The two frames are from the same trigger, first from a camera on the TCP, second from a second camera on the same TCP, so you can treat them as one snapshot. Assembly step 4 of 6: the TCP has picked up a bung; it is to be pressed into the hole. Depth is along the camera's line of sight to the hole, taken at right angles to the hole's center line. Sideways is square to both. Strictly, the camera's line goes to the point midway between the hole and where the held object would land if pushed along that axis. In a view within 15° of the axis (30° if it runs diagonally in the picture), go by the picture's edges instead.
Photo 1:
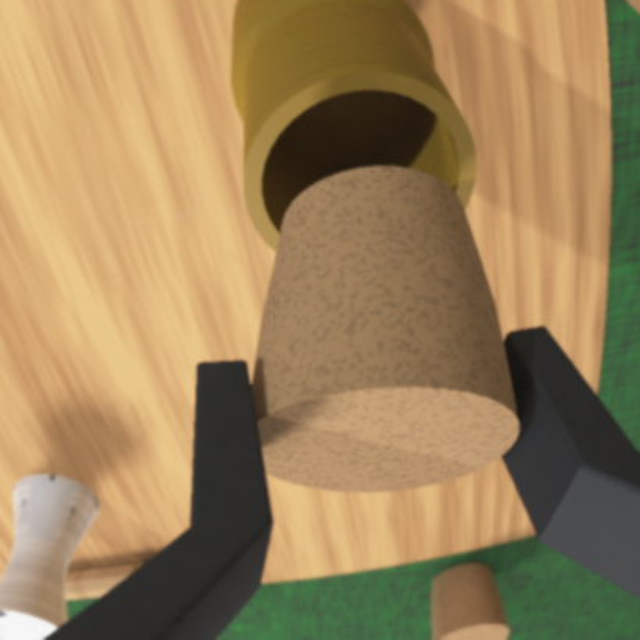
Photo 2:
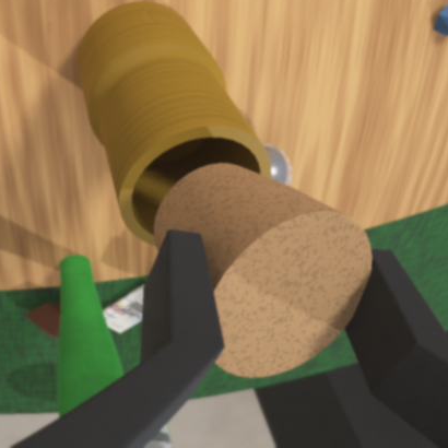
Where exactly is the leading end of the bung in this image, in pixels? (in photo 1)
[373, 229]
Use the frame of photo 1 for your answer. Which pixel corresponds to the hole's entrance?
[362, 182]
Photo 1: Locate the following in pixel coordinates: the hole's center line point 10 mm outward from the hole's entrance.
[370, 217]
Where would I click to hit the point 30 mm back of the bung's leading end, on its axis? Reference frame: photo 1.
[380, 419]
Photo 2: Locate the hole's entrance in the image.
[197, 192]
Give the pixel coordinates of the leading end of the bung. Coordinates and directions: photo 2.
[212, 221]
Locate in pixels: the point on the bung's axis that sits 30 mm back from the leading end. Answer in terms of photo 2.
[283, 289]
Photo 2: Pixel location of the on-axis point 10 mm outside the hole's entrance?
[210, 220]
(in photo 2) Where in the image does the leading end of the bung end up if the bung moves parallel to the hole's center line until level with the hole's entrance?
[198, 188]
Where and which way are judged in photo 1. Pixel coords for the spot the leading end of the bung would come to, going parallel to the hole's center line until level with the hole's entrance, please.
[363, 189]
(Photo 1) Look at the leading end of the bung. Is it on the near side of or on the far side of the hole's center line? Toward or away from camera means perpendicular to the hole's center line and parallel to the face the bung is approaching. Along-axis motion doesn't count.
far side
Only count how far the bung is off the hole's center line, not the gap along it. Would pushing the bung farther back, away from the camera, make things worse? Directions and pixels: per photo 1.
Yes
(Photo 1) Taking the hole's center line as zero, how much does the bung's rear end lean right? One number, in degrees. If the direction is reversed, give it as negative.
-8
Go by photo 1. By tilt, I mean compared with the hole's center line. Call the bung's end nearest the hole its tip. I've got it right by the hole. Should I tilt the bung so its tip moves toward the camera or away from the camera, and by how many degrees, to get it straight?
Tip away from the camera, 16°
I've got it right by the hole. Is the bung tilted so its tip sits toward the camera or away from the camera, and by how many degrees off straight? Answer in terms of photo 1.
Tip toward the camera, 16°
